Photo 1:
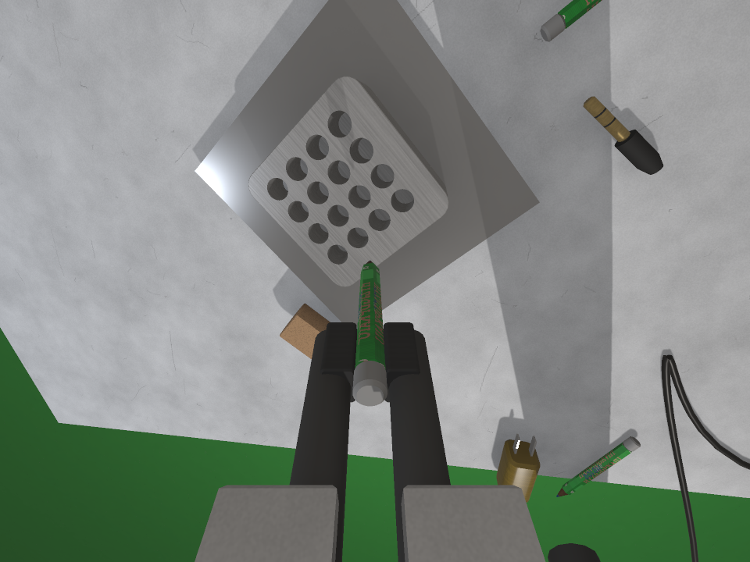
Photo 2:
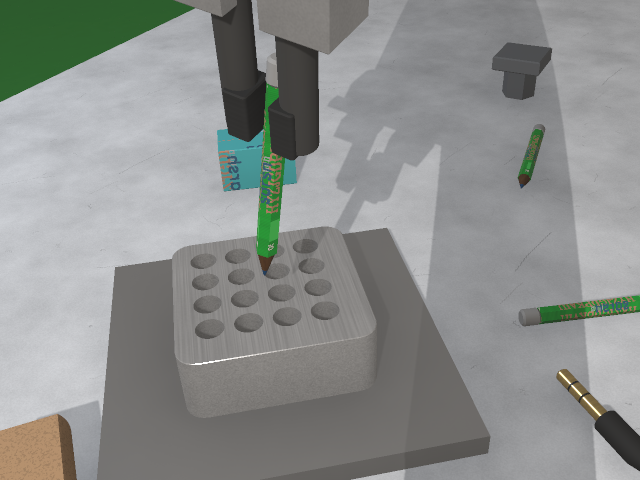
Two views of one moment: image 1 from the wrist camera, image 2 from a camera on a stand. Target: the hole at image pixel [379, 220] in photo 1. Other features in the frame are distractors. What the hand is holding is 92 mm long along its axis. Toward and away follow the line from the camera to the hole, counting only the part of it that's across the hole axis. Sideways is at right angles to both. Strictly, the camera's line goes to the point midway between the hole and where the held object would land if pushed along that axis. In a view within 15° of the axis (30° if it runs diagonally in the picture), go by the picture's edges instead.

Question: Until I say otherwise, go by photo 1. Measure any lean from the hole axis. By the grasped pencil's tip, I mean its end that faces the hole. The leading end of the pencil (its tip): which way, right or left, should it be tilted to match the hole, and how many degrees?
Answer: Right, 8.4°
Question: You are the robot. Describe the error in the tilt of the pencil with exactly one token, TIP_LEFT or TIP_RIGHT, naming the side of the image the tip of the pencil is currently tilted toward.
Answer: TIP_LEFT
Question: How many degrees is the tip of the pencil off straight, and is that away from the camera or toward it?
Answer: 4.7°, away from the camera
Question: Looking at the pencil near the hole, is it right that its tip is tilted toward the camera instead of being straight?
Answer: No
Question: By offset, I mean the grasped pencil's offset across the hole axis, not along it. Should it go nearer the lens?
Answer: Yes
